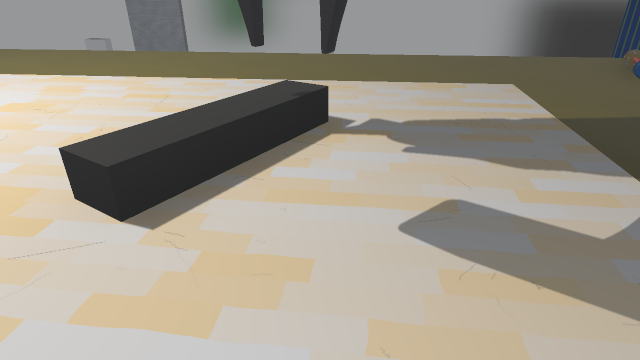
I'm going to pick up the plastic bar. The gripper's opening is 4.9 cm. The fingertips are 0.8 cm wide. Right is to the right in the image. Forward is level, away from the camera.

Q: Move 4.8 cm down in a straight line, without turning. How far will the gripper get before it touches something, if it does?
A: About 3.0 cm
